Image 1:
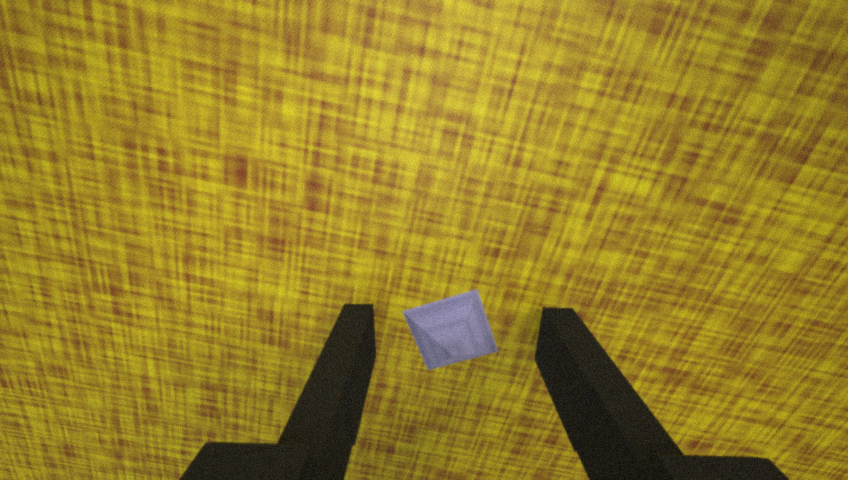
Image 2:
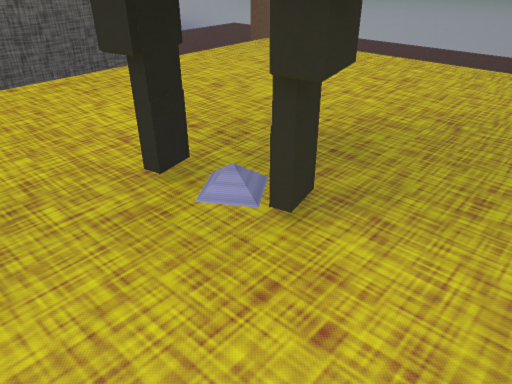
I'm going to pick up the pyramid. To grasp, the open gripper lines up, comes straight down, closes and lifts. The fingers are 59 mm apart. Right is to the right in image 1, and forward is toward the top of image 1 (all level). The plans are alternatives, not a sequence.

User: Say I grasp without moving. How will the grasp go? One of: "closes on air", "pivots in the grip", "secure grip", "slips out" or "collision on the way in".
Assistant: slips out

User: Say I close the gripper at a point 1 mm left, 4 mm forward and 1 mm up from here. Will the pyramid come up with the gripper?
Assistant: No

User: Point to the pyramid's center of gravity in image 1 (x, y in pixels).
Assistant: (451, 337)

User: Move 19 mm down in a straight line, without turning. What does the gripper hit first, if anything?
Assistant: The table
